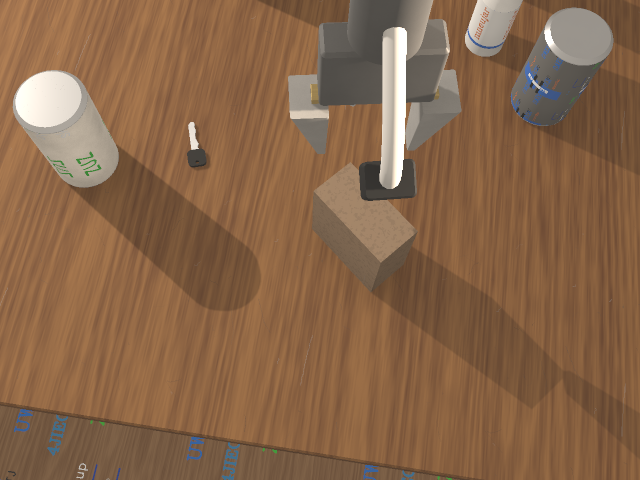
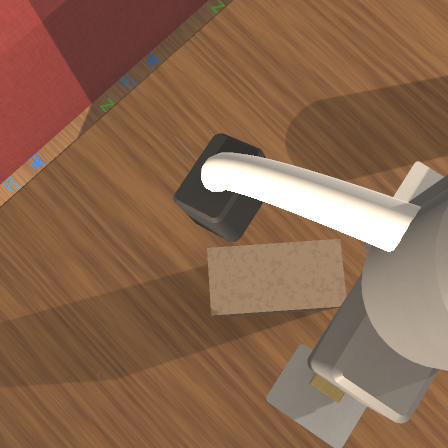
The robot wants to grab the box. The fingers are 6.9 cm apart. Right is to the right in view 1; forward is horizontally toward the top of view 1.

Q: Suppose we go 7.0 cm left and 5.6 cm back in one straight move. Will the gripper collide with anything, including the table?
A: No
